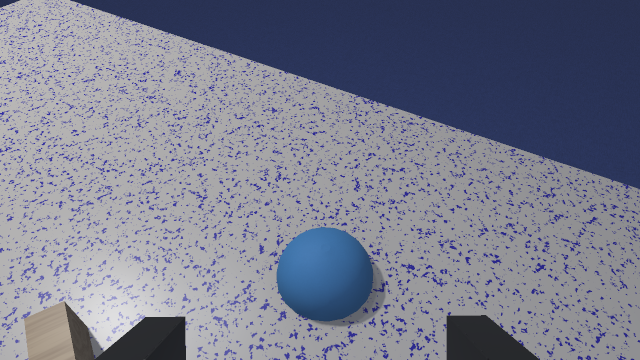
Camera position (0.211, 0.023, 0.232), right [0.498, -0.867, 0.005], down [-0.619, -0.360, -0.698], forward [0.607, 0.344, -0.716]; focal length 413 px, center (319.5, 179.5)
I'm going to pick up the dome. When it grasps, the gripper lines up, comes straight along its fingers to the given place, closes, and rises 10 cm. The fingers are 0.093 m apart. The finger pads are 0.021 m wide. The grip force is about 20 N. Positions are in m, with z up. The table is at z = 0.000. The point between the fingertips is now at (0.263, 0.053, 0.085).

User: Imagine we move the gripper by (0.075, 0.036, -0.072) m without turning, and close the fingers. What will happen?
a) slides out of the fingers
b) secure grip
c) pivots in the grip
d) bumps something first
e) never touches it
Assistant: b
